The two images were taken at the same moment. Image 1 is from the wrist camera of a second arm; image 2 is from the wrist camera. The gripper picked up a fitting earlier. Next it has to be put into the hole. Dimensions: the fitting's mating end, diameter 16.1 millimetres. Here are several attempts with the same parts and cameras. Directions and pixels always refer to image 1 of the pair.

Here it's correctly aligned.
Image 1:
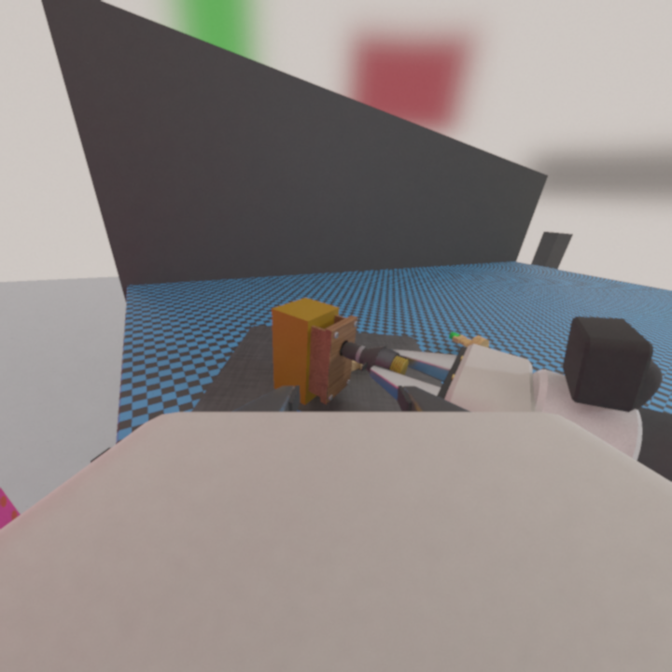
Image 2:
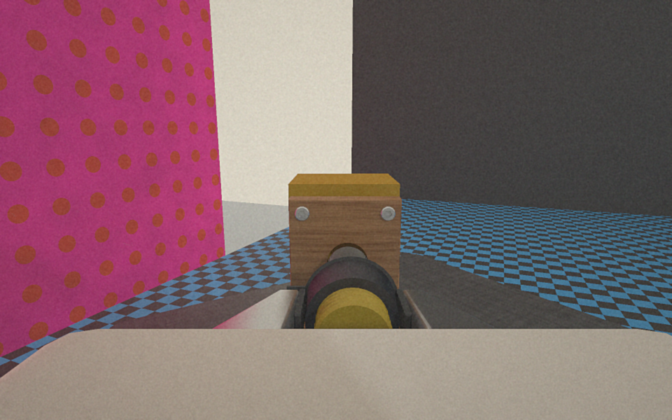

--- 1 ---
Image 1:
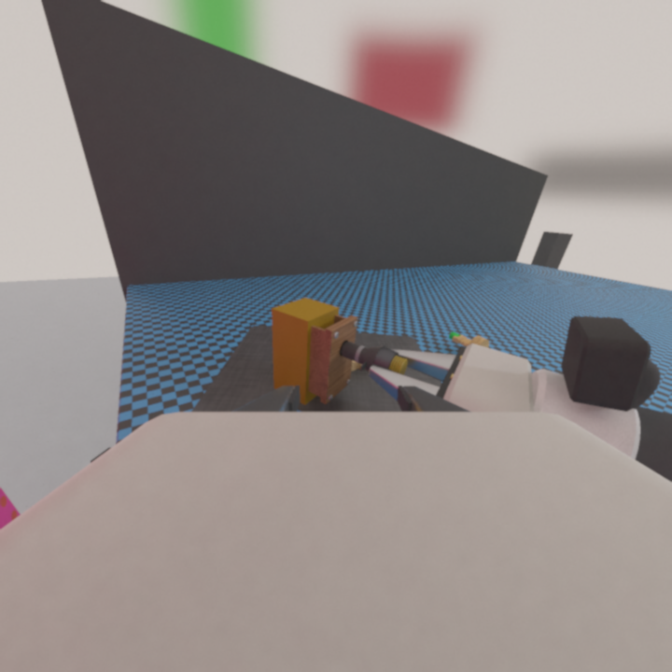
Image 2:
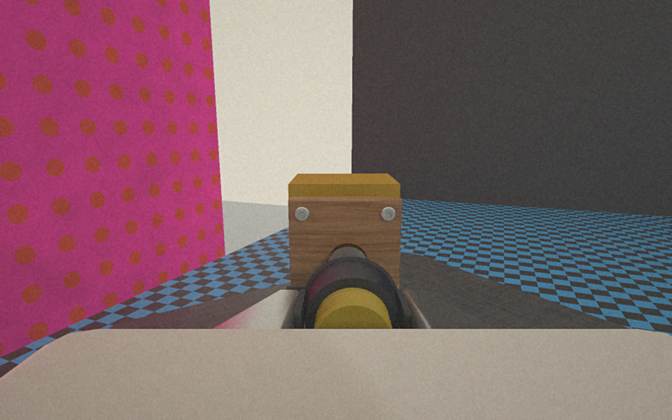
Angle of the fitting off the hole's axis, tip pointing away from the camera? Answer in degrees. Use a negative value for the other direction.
0

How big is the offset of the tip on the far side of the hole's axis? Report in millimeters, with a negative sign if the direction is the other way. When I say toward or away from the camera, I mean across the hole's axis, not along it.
0.0

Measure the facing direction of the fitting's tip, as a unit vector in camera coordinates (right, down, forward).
[-0.84, -0.30, 0.46]

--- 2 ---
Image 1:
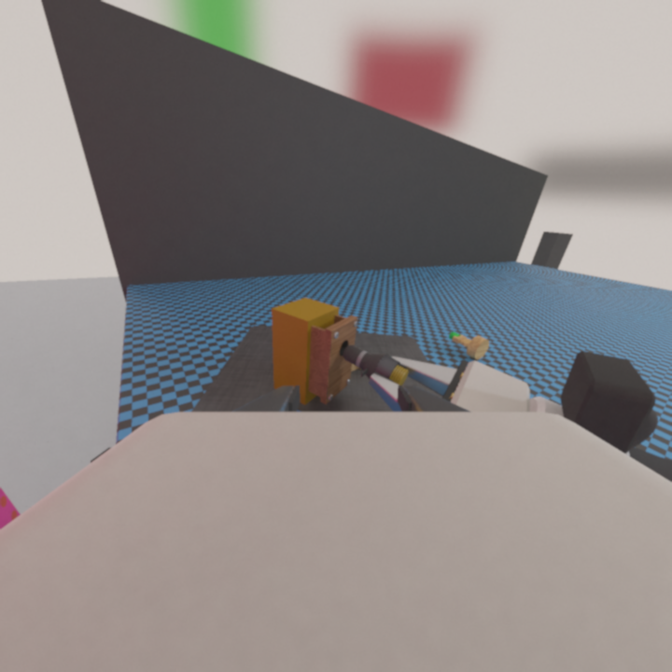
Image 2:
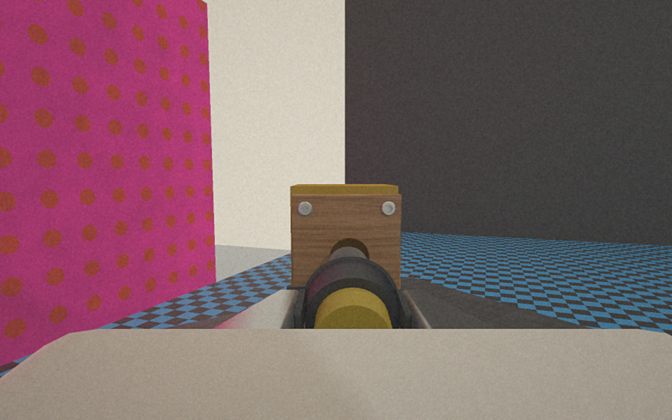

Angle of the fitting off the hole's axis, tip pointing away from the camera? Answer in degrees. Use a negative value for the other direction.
-2

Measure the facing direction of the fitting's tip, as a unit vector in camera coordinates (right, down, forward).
[-0.81, -0.41, 0.43]

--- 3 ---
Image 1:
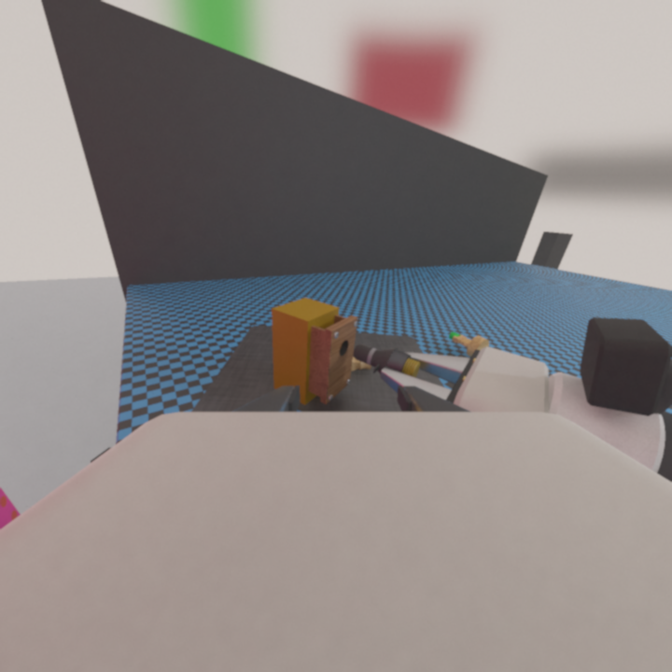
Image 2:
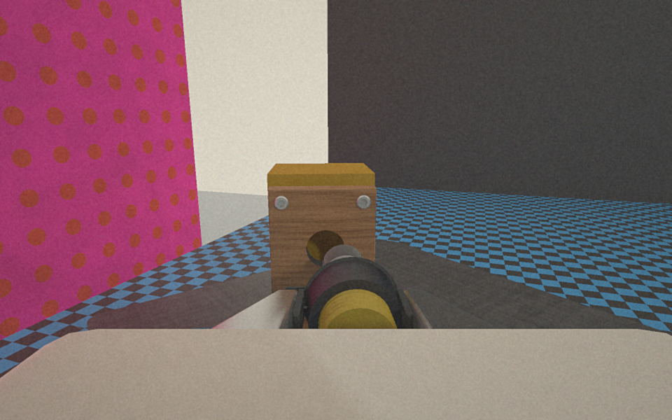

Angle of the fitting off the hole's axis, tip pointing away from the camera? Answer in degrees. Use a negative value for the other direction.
0

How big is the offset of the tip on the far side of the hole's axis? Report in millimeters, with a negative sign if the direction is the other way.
6.5

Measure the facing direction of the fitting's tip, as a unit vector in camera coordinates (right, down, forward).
[-0.84, -0.30, 0.46]

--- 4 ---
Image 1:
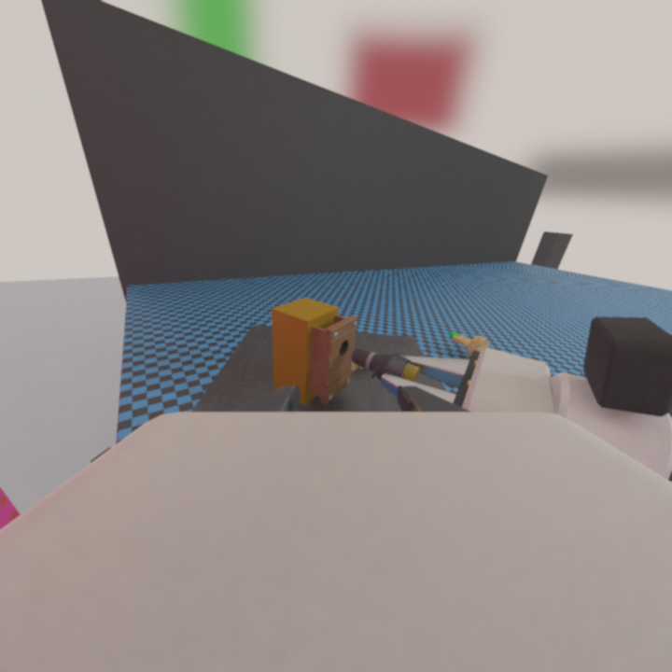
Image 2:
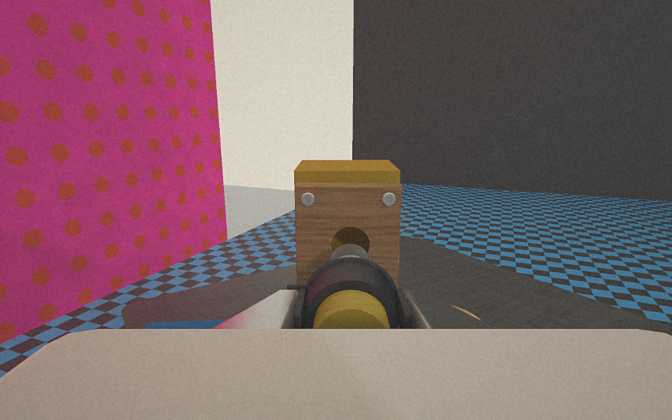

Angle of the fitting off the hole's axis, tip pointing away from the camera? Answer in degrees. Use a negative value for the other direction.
1

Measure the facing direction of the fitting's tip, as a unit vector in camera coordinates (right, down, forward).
[-0.82, -0.31, 0.48]

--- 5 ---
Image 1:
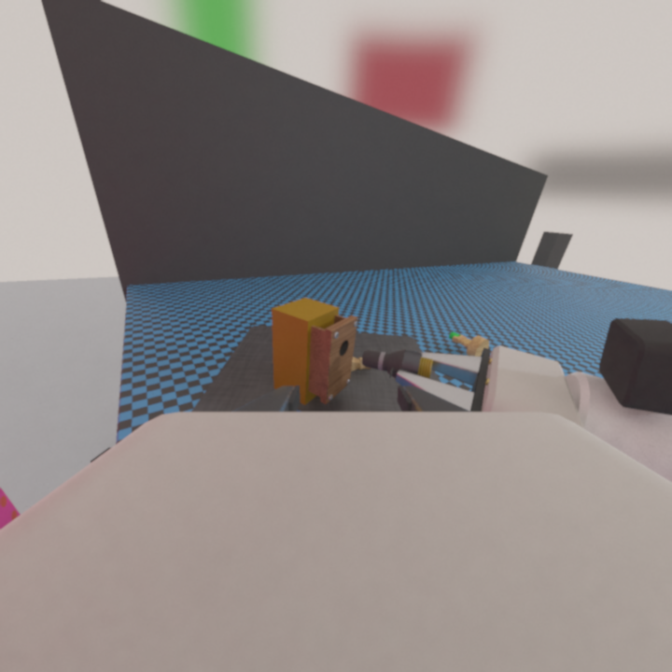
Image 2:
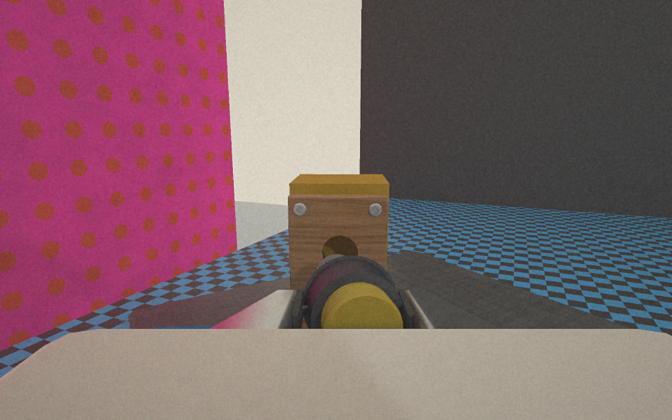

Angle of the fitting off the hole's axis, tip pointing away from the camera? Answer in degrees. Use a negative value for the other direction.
-6

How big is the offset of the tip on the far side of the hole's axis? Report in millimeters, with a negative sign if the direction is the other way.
-0.6

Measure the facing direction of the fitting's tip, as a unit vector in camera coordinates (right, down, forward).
[-0.92, -0.16, 0.36]
